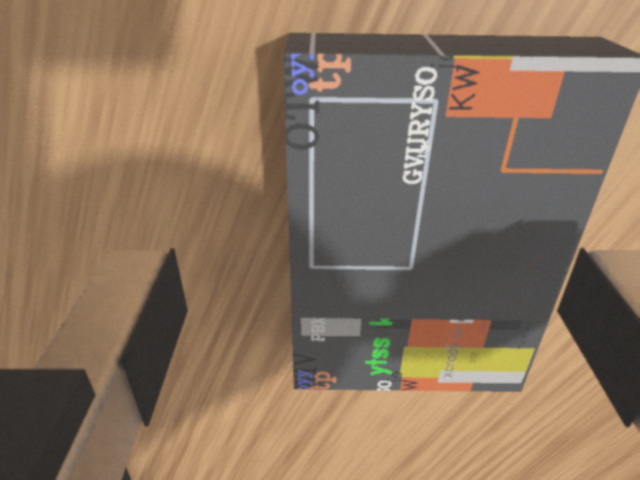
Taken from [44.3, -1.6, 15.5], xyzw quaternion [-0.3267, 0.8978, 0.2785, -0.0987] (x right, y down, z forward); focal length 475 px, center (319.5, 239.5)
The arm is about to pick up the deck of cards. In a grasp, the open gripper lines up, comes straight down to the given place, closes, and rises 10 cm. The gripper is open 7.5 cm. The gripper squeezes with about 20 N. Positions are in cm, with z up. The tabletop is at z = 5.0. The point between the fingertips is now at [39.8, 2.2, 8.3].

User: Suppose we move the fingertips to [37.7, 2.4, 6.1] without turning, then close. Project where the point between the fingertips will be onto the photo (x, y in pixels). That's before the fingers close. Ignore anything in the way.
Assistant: [419, 270]

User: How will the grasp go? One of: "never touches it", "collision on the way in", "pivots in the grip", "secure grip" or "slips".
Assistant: secure grip

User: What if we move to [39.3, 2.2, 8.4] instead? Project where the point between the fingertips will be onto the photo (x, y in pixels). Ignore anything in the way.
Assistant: [393, 295]

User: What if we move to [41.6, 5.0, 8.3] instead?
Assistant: [220, 316]

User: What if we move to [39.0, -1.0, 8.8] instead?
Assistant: [551, 206]
